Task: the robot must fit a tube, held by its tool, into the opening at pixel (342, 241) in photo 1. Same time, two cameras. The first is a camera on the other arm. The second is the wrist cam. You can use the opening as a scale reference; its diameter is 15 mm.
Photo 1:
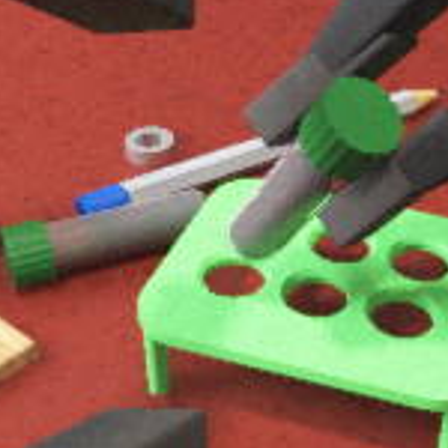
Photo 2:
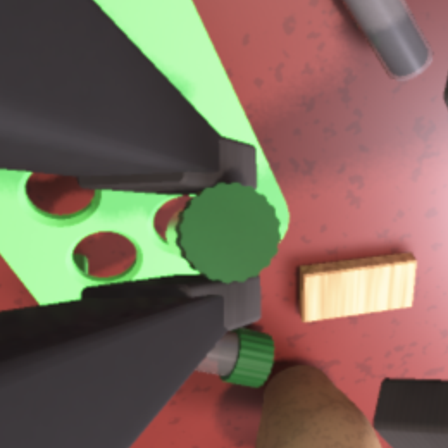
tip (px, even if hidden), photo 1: (250, 241)
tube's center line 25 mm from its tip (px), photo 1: (296, 190)
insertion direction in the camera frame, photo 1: [-0.06, 0.81, 0.59]
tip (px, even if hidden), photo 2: (196, 233)
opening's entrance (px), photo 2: (60, 194)
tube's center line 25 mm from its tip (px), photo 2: (209, 233)
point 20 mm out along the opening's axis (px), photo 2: (59, 243)
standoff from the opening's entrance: 0.014 m
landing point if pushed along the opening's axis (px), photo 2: (189, 202)
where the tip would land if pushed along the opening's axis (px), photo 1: (250, 287)
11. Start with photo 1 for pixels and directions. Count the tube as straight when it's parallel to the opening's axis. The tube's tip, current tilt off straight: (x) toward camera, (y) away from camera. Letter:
y
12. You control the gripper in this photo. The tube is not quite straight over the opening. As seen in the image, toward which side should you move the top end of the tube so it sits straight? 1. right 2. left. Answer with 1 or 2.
2
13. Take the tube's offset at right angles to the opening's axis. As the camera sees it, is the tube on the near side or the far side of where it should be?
the near side
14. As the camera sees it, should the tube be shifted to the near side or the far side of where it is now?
the far side
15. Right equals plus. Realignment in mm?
22 mm
